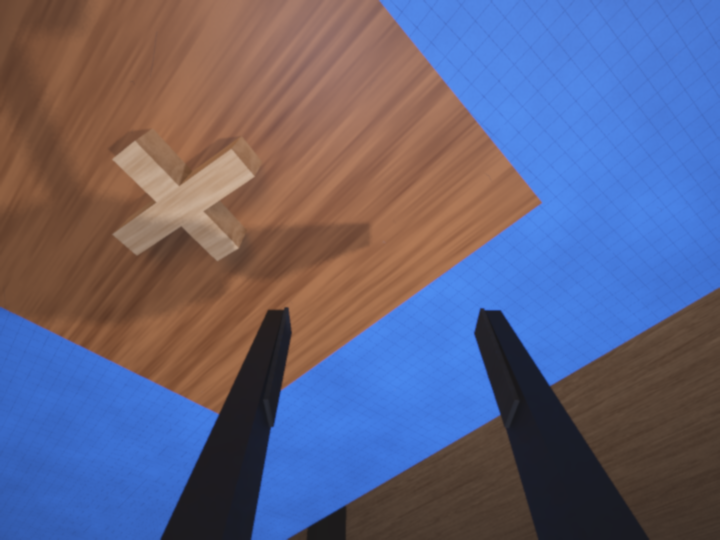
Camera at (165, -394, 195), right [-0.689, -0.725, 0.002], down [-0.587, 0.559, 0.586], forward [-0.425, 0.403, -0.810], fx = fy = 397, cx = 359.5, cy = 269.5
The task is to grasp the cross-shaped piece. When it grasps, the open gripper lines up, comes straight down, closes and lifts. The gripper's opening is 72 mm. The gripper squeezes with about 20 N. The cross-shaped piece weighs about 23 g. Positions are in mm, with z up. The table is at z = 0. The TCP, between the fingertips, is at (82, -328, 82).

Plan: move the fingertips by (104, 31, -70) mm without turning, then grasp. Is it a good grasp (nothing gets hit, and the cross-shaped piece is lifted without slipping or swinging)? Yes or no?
No

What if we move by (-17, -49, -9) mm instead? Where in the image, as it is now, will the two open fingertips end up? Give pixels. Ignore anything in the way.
(415, 260) and (607, 260)

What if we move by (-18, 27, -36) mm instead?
(292, 316) and (434, 317)

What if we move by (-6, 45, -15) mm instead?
(241, 353) and (394, 353)

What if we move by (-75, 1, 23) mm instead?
(418, 454) and (588, 454)

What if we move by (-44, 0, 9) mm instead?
(369, 391) and (541, 391)

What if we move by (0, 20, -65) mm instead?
(282, 256) and (416, 257)

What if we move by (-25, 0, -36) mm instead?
(340, 297) and (488, 297)
